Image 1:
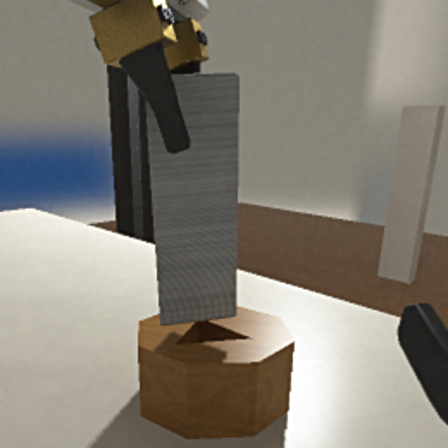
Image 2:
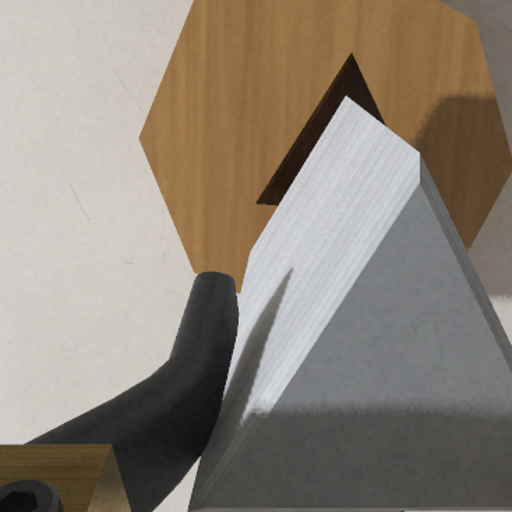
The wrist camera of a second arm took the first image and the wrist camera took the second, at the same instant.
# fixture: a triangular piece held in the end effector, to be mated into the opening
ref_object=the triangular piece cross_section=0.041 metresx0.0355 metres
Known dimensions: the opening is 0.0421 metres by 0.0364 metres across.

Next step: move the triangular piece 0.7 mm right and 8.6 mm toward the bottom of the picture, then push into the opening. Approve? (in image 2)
Not yet. That move goes the wrong way. Tilt the triangular piece's tail end 4.9° left, pivoting on its tip. Move the triangular piece 0.7 mm right and 8.6 mm toward the top of the picture. Then push it straight in.
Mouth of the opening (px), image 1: (208, 332)
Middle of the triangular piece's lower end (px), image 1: (193, 313)
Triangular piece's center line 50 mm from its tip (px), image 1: (191, 221)
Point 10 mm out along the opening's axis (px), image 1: (209, 315)
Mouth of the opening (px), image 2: (345, 159)
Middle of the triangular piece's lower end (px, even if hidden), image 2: (341, 202)
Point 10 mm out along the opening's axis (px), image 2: (343, 164)
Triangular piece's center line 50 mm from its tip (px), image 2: (356, 252)
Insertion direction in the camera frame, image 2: [-0.01, -0.32, 0.95]
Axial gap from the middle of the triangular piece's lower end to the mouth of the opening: 10.3 mm
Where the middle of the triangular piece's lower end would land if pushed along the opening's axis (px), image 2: (342, 195)
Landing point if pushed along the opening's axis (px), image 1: (193, 331)
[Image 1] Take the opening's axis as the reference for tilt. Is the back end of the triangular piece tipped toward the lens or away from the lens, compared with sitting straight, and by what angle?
Toward the lens, 4.6°
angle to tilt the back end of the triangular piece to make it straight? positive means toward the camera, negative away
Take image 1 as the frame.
-4.6°
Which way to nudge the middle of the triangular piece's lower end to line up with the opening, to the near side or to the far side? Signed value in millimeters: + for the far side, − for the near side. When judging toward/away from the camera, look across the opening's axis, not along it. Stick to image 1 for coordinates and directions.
-2.6
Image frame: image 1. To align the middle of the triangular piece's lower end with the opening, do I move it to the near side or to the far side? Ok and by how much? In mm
Near side, 2.6 mm
